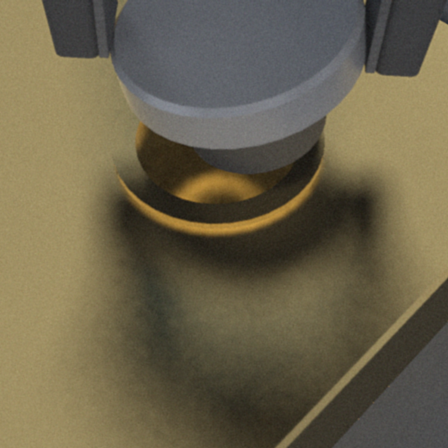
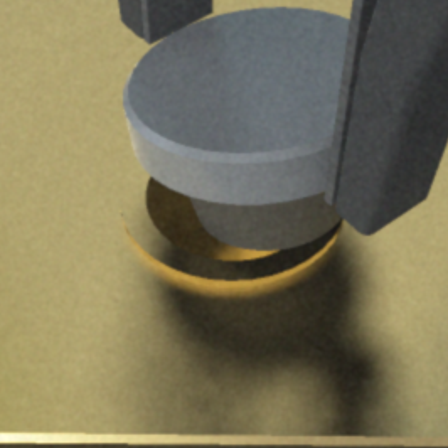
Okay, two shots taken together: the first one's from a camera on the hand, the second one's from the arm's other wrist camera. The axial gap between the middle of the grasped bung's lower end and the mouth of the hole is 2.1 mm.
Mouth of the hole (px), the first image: (217, 137)
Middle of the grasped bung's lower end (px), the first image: (256, 119)
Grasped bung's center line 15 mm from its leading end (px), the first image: (242, 57)
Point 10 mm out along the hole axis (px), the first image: (215, 98)
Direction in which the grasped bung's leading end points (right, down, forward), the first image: [0.19, 0.56, 0.81]
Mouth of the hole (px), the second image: (233, 193)
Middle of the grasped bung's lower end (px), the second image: (272, 200)
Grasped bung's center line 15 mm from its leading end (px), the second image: (264, 123)
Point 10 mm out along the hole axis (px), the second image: (232, 148)
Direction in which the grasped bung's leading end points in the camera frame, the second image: [0.10, 0.68, 0.72]
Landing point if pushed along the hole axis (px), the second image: (271, 208)
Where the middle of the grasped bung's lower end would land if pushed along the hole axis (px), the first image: (256, 127)
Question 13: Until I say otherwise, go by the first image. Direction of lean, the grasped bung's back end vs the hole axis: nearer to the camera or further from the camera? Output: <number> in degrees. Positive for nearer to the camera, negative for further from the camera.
-1
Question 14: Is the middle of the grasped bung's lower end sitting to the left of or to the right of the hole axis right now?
Right
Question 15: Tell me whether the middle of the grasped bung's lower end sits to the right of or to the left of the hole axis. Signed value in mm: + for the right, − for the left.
7.0
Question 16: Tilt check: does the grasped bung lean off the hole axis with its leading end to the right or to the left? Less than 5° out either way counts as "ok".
Right
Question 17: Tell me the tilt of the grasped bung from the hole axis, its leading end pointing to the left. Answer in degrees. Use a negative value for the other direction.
-9
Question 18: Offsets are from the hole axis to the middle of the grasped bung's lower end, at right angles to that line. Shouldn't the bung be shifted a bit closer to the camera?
Yes
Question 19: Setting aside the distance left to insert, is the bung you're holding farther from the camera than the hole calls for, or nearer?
Farther
